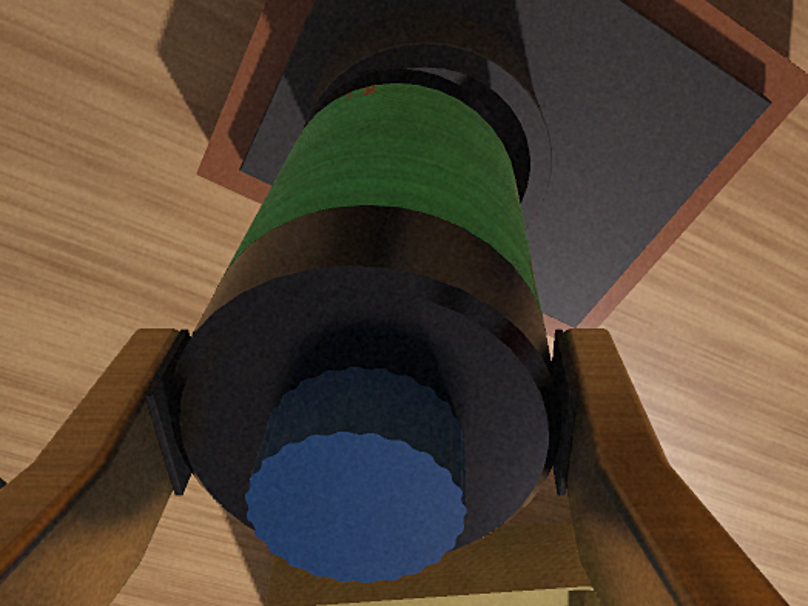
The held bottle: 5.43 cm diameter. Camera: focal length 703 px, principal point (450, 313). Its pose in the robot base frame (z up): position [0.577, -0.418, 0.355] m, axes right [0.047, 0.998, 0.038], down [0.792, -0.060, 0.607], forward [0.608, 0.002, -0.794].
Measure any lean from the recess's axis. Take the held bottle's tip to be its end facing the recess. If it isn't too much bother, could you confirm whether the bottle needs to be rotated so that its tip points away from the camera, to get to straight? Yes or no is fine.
No
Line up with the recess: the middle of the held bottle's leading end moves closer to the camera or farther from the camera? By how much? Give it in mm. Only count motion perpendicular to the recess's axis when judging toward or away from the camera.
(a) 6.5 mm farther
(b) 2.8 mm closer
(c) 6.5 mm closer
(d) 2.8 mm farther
d
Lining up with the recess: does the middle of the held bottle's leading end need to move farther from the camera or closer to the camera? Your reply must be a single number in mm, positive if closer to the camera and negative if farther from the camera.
-2.8
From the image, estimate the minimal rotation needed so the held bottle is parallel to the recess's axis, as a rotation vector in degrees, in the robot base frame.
[-2, 5, 0]
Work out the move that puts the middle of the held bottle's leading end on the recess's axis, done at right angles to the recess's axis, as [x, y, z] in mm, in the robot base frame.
[3.2, 5.5, 0.0]
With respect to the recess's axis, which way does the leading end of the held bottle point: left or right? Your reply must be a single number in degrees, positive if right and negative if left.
2
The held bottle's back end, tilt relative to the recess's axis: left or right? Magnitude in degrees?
Left, 2 degrees
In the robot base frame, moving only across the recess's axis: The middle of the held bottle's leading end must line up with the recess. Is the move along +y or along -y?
+y
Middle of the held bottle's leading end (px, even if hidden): (404, 176)
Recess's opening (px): (426, 172)
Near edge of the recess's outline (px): (427, 67)
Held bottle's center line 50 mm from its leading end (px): (390, 275)
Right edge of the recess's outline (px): (529, 173)
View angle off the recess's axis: 26 degrees
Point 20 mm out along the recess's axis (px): (427, 208)
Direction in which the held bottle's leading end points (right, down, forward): [0.00, -0.54, 0.84]
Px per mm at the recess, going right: 3.8
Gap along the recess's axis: 8.5 mm
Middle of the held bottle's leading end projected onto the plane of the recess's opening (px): (404, 162)
